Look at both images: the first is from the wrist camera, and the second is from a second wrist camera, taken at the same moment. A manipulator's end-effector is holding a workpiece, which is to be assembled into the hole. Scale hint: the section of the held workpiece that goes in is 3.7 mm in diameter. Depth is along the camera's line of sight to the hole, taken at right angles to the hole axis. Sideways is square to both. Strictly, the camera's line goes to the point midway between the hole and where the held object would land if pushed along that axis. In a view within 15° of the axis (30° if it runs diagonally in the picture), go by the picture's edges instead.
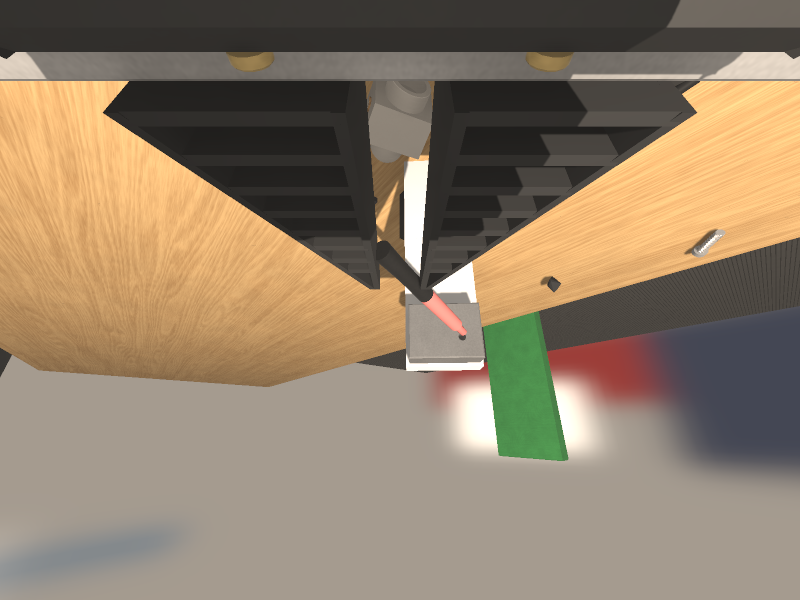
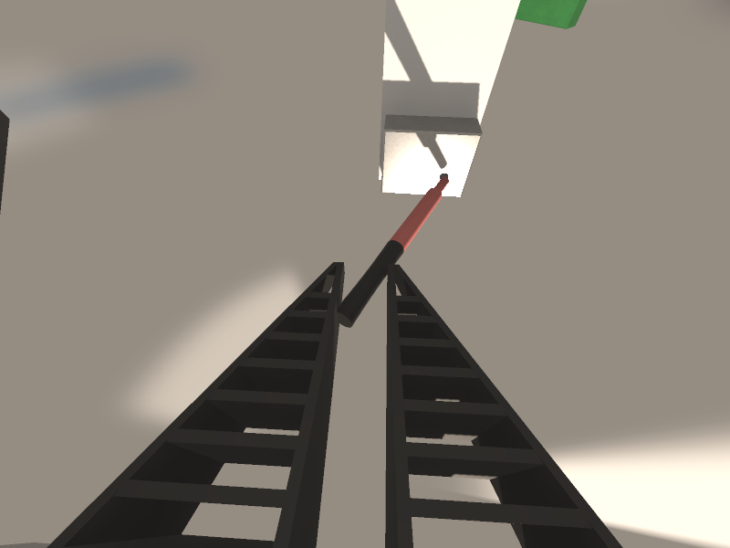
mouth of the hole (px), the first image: [462, 336]
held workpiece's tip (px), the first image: [463, 332]
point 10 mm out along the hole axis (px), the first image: [465, 331]
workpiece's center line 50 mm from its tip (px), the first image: [423, 292]
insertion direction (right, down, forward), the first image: [0.05, 0.39, 0.92]
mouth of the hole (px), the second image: [443, 176]
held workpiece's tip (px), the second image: [444, 180]
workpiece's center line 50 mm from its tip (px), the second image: [393, 250]
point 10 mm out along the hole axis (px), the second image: [445, 190]
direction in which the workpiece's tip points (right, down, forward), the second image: [0.51, -0.66, 0.54]
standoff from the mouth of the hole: 4.6 mm
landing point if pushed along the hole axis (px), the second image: [444, 174]
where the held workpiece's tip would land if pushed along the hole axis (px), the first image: [462, 334]
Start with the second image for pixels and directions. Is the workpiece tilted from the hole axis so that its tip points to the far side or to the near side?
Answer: far side
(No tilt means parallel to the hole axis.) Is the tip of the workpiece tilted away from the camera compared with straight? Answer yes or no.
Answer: yes
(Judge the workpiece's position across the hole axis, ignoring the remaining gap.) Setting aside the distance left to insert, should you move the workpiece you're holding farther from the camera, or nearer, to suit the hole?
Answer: Farther
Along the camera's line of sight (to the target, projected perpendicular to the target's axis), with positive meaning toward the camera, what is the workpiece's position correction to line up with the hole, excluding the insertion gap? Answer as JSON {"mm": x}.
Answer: {"mm": -1.1}
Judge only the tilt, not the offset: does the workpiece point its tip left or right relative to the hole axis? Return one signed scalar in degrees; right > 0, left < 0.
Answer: 23
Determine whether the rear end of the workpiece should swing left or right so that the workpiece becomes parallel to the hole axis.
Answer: right
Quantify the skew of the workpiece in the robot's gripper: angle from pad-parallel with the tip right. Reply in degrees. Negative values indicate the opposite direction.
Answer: 28
